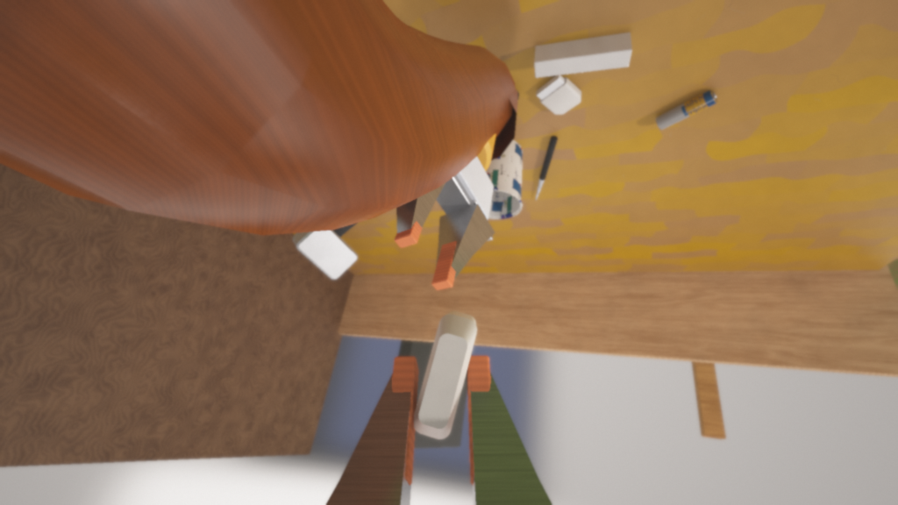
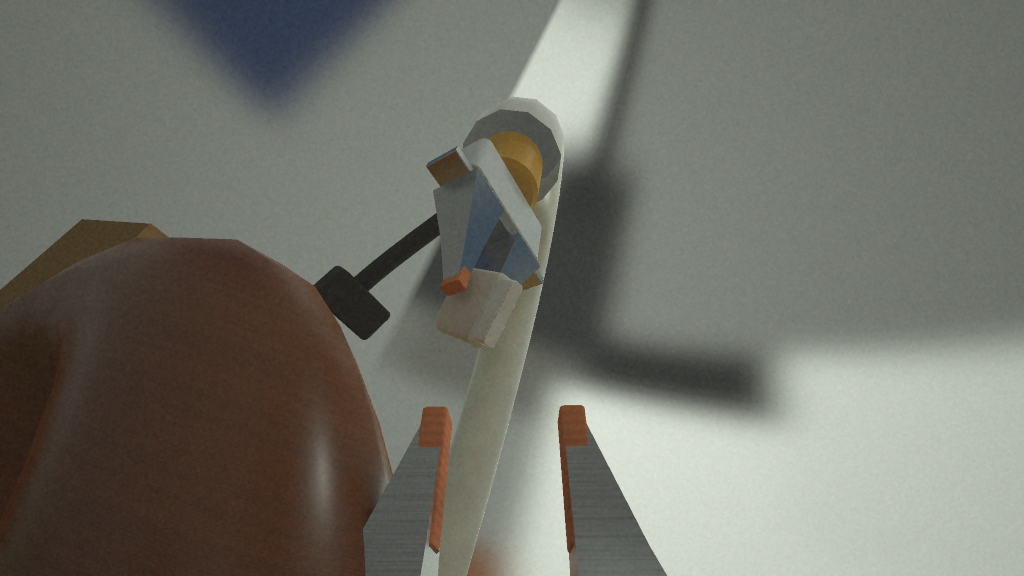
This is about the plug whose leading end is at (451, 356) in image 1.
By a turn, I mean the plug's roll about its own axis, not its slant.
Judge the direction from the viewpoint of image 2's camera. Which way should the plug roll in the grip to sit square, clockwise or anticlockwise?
Clockwise
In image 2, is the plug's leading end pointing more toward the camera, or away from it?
Toward
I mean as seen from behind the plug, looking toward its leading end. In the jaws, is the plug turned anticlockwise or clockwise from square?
Clockwise
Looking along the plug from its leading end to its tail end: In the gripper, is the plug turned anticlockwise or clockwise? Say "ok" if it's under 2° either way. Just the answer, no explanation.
Anticlockwise
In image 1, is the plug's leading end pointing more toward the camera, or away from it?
Away
